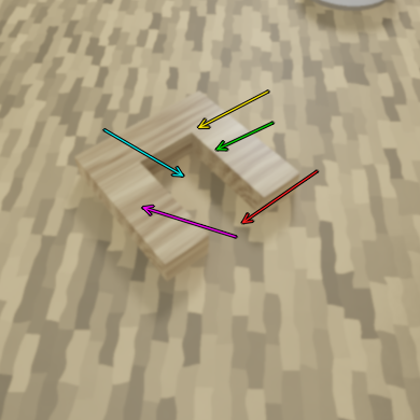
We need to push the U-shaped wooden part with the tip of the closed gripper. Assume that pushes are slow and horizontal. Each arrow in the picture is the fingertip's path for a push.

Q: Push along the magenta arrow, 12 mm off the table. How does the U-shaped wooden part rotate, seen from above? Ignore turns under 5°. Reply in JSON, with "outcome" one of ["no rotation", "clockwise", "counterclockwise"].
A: {"outcome": "clockwise"}

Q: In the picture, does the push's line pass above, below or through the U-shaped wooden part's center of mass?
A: Below it

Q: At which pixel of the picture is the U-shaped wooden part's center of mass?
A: (179, 168)

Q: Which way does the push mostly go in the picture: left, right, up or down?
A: left

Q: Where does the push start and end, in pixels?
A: From (235, 236) to (143, 207)
